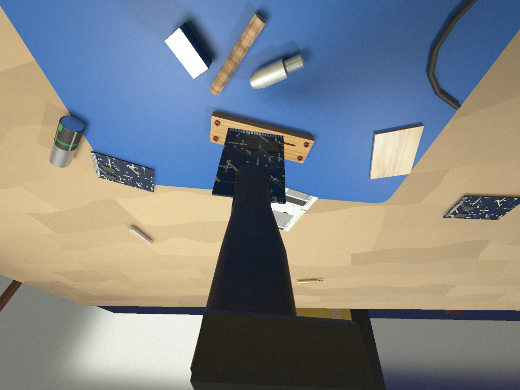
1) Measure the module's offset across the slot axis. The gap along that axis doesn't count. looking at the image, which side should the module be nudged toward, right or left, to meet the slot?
right
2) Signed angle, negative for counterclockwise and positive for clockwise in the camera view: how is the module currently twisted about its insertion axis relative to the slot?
-5°
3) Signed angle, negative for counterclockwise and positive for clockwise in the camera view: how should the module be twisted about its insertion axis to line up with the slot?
5°
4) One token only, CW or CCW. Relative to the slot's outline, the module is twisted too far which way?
CCW
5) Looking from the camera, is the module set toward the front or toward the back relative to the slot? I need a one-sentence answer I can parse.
It is set toward the front.
